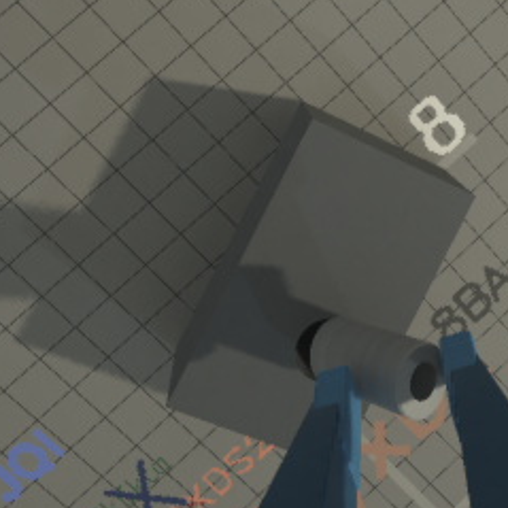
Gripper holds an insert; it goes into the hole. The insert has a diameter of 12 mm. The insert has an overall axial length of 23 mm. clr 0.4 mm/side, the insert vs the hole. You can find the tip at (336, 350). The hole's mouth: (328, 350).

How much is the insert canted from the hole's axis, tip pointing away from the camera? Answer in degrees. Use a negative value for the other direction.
2

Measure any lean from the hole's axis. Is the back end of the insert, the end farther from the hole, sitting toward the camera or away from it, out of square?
Toward the camera

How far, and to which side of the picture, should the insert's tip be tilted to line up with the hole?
32° to the right

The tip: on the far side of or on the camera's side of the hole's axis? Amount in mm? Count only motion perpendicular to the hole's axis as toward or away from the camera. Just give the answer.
1 mm to the camera's side

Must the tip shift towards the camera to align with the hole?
no
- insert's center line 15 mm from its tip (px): (390, 369)
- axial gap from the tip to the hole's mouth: 3 mm
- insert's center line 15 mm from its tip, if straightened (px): (348, 395)
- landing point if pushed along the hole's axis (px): (333, 341)
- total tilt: 32°
